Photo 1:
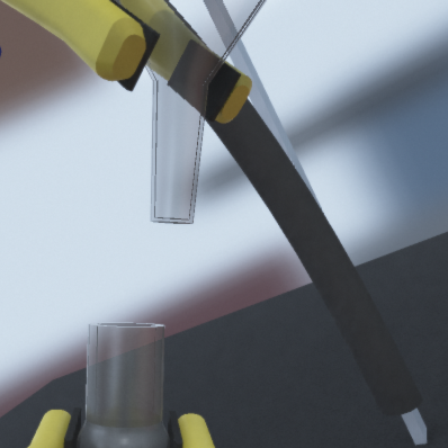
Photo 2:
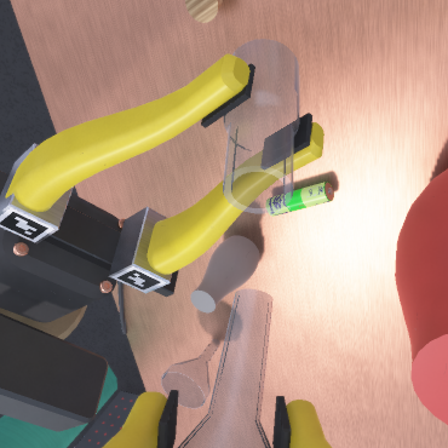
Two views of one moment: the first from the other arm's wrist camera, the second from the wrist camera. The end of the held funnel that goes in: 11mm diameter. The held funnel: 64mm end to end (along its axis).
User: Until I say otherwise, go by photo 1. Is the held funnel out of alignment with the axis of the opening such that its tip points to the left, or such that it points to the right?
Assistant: left

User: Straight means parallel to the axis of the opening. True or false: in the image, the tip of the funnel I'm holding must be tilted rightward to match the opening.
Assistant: True

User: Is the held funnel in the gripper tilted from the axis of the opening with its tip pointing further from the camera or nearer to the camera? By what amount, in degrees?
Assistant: 11 deg further

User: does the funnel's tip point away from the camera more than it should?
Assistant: yes

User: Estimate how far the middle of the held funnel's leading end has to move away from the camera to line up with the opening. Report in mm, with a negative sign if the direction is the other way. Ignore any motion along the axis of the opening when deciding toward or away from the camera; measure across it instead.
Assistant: 9

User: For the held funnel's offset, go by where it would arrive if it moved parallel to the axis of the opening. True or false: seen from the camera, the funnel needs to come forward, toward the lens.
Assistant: False
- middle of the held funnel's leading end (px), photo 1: x=171, y=222
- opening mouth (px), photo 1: x=126, y=324
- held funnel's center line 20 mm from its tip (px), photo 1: x=178, y=121
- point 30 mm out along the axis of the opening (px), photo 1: x=129, y=188
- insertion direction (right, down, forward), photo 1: [-0.02, 1.00, -0.05]
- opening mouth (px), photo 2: x=258, y=190
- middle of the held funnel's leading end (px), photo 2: x=254, y=296
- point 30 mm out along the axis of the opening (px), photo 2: x=252, y=300
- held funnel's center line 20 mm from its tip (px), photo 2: x=239, y=383
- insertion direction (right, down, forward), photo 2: [0.02, -0.80, 0.60]
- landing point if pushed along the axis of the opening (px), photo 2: x=257, y=224
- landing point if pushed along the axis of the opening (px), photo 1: x=169, y=328

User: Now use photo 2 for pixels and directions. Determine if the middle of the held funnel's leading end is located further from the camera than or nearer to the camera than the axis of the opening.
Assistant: further

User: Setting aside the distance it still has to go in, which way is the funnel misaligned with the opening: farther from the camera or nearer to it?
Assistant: Farther
